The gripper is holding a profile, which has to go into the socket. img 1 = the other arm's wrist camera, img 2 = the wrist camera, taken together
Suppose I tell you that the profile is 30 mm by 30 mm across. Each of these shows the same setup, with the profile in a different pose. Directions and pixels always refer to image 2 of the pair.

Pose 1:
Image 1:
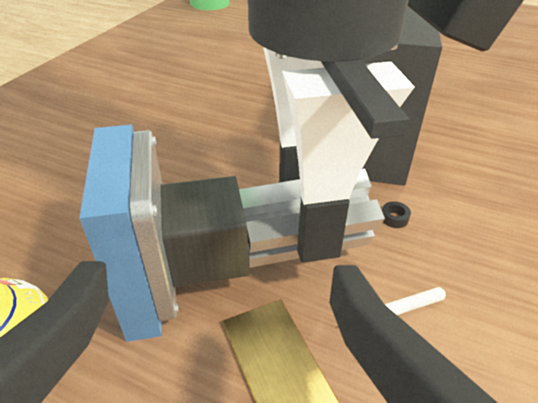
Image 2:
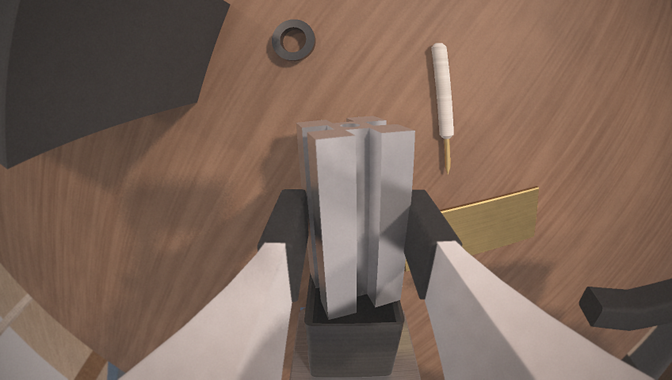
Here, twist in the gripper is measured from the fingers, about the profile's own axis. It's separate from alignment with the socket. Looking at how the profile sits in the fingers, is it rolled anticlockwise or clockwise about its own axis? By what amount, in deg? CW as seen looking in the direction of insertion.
anticlockwise, 17°

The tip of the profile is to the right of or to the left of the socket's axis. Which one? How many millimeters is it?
0 mm

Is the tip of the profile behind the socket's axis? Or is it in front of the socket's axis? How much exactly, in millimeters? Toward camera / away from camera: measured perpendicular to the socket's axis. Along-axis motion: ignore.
behind, 3 mm

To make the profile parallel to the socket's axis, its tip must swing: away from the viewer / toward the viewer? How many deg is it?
toward, 1°

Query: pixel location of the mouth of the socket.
[353, 292]

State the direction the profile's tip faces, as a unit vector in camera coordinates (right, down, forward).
[0.04, 0.92, 0.40]

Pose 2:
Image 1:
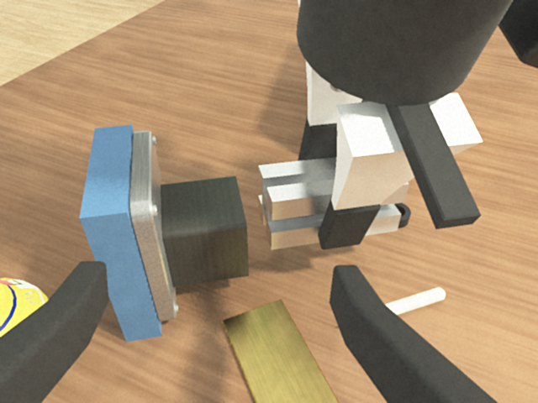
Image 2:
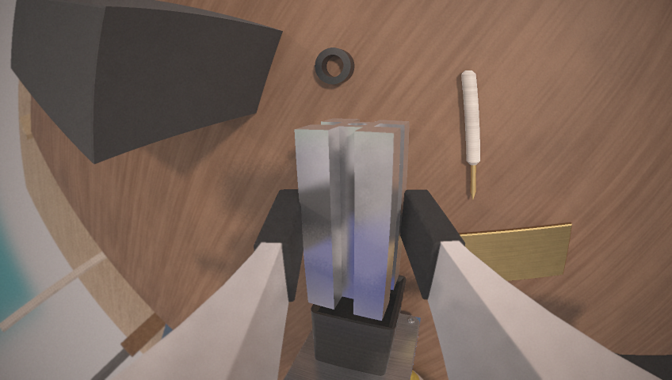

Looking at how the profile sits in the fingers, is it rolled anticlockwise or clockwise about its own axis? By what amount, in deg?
clockwise, 22°

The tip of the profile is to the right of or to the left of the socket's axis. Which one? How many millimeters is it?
left, 3 mm

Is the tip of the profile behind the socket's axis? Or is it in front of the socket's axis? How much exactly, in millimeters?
in front, 10 mm

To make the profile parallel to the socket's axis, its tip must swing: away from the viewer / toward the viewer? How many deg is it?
away, 2°

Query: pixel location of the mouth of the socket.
[361, 293]

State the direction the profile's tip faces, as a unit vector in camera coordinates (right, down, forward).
[0.03, 0.94, 0.35]

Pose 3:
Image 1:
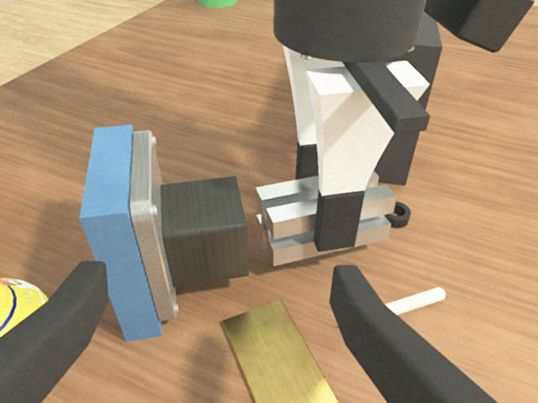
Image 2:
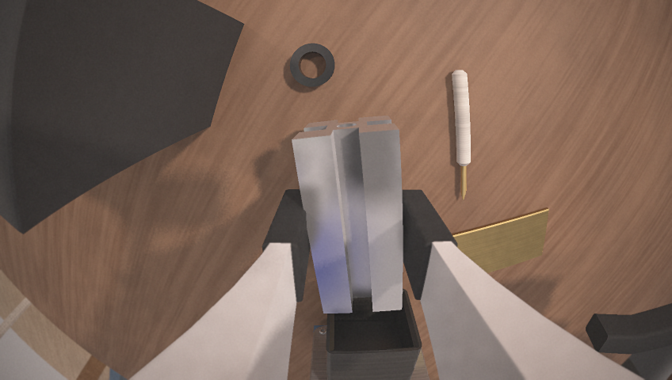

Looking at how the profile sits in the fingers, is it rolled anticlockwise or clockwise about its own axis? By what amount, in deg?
clockwise, 4°

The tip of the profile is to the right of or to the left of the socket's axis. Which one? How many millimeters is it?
left, 5 mm

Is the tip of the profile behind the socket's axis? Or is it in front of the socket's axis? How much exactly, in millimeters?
behind, 6 mm

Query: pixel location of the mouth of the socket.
[371, 318]

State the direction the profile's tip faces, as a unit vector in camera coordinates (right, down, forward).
[0.12, 0.92, 0.37]

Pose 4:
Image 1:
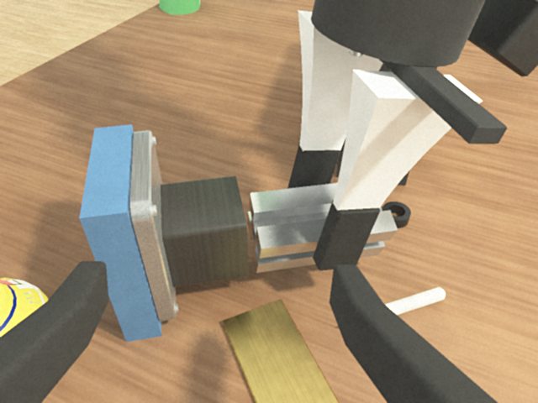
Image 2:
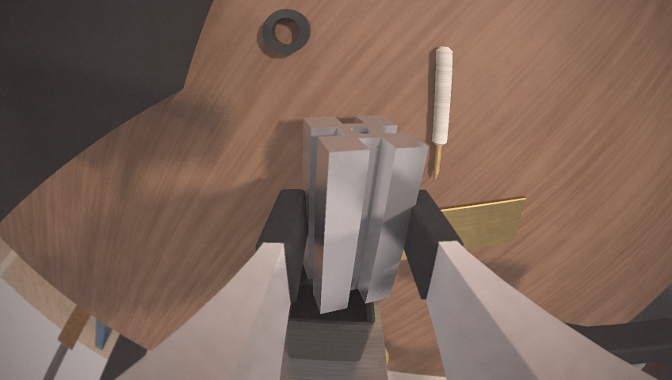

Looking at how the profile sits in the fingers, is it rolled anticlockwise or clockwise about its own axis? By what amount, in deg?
anticlockwise, 18°

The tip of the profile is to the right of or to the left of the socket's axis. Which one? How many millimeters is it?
right, 6 mm

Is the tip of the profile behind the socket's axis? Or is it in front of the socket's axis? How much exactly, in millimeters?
behind, 2 mm

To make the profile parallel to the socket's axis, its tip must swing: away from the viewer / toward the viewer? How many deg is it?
away, 1°

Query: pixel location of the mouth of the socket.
[330, 287]

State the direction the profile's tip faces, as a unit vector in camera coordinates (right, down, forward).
[-0.06, 0.85, 0.52]
